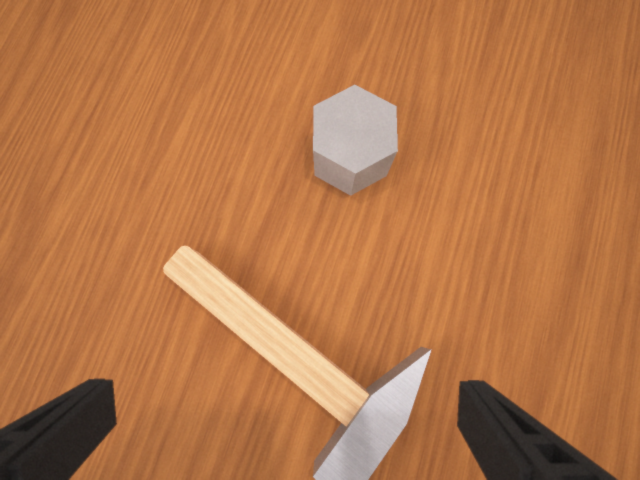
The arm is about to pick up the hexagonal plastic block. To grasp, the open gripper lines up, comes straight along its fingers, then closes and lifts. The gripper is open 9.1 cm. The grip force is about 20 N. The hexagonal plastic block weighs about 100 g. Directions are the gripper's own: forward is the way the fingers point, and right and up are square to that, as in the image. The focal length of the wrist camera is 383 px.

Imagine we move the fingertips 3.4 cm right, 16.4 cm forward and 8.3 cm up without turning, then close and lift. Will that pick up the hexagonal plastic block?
Yes

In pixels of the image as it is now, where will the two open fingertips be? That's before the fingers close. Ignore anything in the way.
(290, 143) and (429, 143)

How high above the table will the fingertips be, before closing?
3.8 cm

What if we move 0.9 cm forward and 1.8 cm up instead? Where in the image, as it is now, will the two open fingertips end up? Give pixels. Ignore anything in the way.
(127, 325) and (449, 326)

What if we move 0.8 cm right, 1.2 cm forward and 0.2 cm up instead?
(165, 371) and (472, 372)

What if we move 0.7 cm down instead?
(117, 425) and (456, 427)

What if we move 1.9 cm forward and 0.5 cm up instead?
(146, 354) and (437, 355)

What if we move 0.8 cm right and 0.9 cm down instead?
(149, 431) and (487, 433)

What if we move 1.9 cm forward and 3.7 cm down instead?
(154, 472) and (432, 474)

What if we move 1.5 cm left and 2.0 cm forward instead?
(102, 366) and (388, 367)

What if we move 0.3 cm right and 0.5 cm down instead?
(127, 419) and (466, 420)
